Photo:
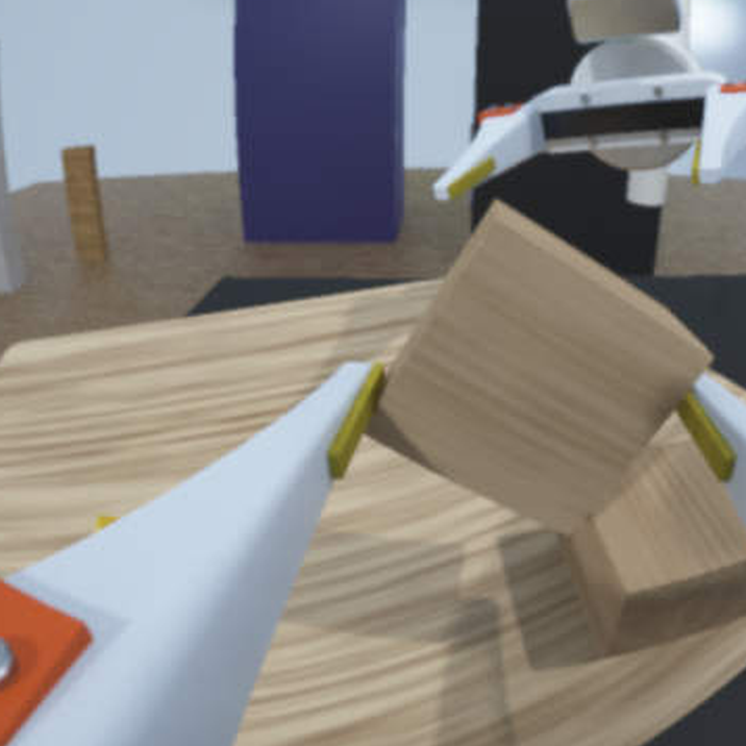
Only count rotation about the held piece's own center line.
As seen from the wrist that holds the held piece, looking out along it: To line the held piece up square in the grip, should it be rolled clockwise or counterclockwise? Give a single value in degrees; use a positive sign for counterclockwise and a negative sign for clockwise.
30.6

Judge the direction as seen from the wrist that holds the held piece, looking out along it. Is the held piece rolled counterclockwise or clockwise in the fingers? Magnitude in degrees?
Clockwise, 30.6 degrees

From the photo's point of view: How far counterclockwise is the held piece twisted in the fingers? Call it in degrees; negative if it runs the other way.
-30.6

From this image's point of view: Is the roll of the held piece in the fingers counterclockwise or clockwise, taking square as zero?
Clockwise
